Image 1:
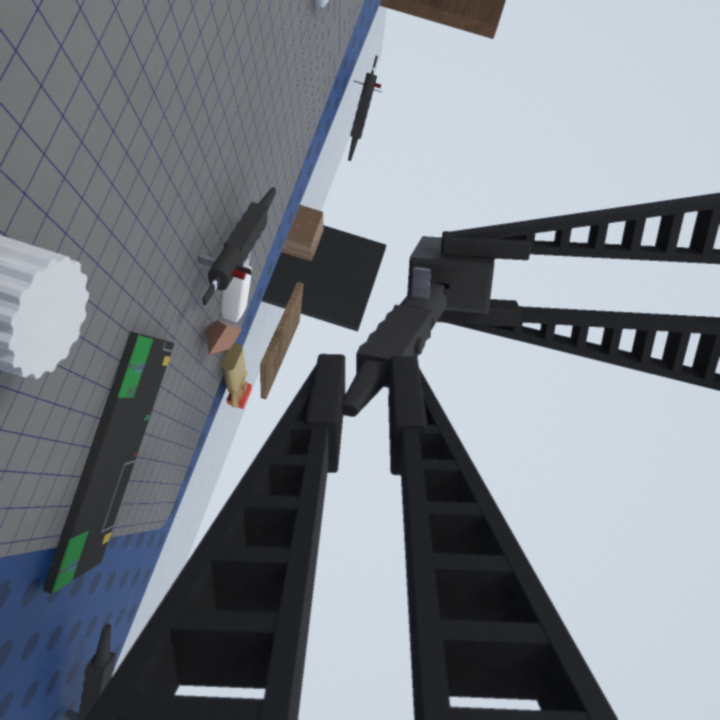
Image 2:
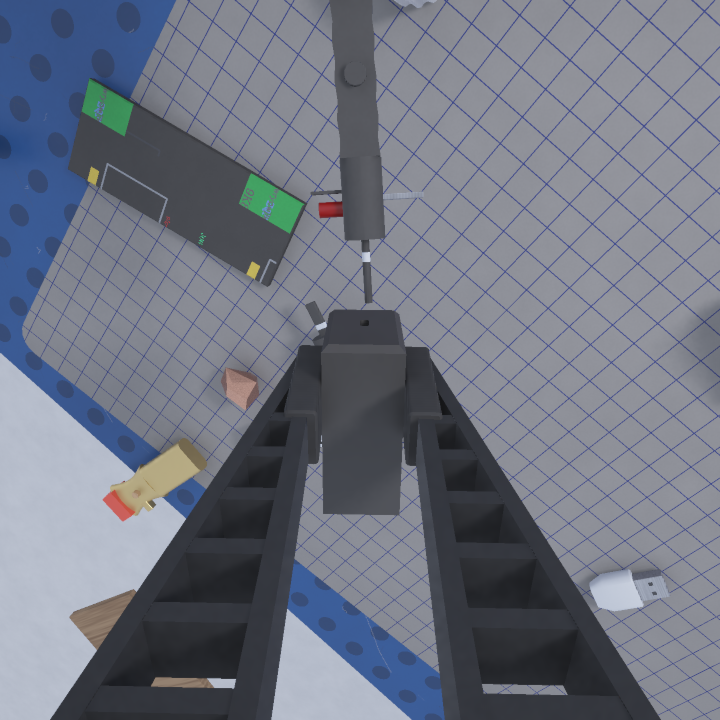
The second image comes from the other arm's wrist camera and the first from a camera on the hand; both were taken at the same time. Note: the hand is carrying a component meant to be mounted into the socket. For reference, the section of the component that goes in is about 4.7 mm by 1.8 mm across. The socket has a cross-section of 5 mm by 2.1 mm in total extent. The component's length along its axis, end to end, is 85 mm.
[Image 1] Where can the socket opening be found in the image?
[442, 286]
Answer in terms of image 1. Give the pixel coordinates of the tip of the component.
[437, 286]
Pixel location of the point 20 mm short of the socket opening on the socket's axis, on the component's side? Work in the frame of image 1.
[437, 302]
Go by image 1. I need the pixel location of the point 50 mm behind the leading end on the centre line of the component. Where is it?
[394, 346]
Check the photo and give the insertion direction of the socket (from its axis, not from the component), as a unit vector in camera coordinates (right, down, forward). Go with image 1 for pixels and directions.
[0.21, -0.37, 0.90]
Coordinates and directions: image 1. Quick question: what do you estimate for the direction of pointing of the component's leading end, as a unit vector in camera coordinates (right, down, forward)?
[0.34, -0.42, 0.84]
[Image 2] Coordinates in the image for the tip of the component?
[368, 301]
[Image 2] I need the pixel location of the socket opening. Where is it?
[364, 322]
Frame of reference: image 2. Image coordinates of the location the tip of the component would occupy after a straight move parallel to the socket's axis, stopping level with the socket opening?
[368, 321]
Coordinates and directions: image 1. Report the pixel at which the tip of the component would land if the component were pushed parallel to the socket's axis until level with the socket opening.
[438, 283]
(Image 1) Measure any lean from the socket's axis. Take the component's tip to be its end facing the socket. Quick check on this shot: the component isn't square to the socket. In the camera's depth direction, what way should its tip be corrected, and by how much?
Away from the camera, 6.0°
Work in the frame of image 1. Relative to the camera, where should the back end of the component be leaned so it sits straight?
Toward the camera
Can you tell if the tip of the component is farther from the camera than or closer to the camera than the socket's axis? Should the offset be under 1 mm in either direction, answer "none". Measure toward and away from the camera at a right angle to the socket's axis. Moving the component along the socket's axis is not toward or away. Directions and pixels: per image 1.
none
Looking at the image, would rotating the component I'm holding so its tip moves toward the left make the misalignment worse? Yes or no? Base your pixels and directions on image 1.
No
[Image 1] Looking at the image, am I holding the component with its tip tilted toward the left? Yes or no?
No
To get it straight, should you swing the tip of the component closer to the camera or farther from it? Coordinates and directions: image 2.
farther
